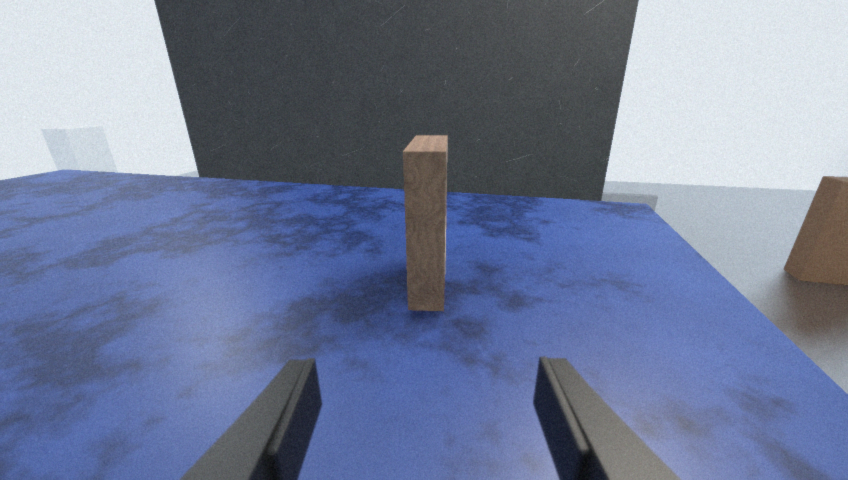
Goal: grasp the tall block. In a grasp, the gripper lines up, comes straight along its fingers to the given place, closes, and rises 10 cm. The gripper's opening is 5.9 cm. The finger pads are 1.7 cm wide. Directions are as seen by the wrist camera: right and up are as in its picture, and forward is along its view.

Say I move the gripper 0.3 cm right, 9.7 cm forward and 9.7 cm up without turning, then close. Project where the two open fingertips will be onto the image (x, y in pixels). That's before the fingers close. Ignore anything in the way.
(376, 132) and (484, 131)

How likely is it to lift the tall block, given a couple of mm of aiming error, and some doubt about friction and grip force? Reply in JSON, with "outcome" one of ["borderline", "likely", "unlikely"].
{"outcome": "borderline"}

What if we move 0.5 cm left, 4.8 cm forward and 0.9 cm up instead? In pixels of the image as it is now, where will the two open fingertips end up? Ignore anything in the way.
(340, 311) and (485, 310)

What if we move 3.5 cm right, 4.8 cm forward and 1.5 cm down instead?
(438, 370) and (583, 369)
